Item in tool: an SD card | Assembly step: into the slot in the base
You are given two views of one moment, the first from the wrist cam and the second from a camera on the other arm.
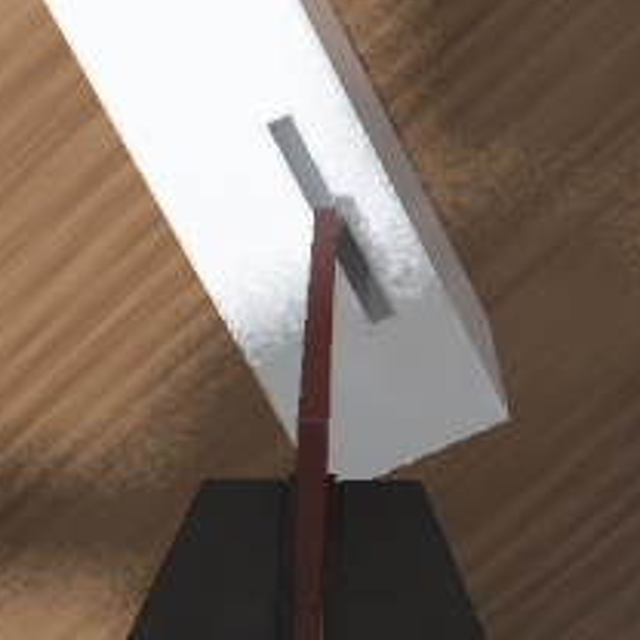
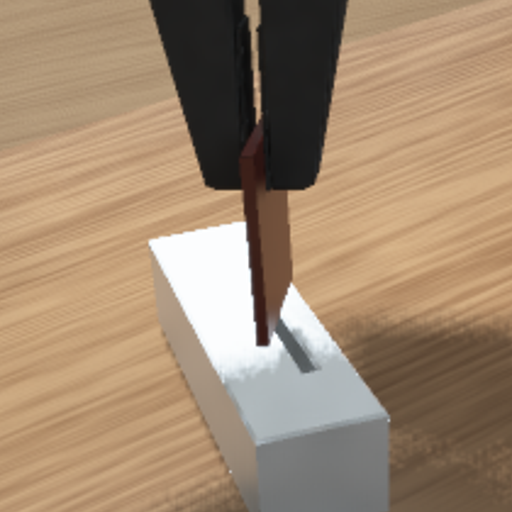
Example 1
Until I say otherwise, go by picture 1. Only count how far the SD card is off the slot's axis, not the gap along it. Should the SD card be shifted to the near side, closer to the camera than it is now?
Yes
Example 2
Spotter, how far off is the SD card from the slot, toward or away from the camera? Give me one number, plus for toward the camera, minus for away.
-5.9 mm
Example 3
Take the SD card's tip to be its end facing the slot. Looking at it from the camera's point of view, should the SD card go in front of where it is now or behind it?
front
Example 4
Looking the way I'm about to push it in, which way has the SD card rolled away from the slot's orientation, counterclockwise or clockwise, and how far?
Clockwise, 27.2°.
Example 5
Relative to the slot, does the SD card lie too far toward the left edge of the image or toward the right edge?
It lies too far toward the left edge.
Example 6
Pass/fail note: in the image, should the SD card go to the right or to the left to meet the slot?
To the right
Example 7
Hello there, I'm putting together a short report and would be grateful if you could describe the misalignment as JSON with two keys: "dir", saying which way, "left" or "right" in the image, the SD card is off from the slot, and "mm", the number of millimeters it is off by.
{"dir": "left", "mm": 0.7}
